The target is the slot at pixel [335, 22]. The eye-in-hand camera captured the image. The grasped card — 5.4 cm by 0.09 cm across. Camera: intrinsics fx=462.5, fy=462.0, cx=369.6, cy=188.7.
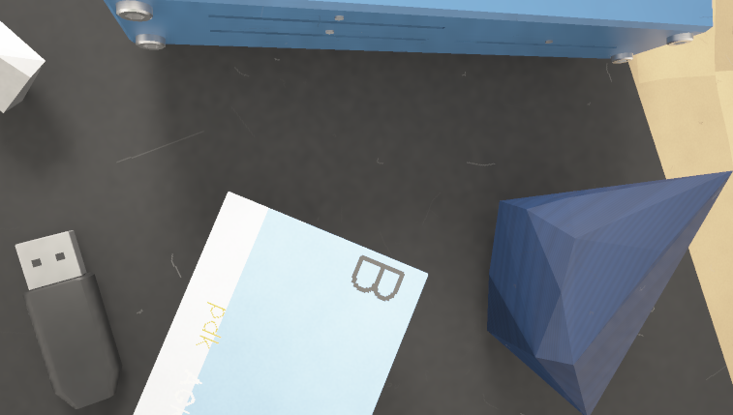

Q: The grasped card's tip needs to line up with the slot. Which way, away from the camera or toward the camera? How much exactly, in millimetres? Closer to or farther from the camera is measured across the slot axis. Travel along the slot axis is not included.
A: 10 mm toward

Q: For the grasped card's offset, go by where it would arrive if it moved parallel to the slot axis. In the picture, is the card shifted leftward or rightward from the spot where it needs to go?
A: It's shifted leftward.

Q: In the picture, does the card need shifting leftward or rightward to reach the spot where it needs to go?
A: It needs shifting rightward.

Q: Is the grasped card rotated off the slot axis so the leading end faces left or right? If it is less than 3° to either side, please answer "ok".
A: right

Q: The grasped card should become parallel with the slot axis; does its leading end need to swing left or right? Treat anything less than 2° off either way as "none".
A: left

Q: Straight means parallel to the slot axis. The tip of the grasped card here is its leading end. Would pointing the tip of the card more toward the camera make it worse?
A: No

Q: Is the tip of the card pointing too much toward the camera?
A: No

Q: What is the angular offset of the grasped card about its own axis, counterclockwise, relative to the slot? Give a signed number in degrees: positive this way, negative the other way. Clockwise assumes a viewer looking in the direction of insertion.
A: +18

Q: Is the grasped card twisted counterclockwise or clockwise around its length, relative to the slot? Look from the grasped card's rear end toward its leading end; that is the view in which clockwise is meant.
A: counterclockwise

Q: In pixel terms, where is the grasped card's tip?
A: (328, 232)

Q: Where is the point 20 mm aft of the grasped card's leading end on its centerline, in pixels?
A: (297, 307)

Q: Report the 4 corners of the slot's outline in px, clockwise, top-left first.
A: (213, 15), (442, 26), (439, 28), (213, 17)

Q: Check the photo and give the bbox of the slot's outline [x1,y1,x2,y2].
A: [213, 15, 442, 28]

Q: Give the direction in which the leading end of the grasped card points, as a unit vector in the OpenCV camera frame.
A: [0.38, -0.92, 0.04]

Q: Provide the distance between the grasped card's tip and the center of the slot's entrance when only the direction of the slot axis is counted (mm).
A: 49

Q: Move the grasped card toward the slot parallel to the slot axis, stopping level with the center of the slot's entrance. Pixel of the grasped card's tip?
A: (317, 36)

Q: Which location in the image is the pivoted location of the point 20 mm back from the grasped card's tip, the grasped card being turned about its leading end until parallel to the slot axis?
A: (332, 311)
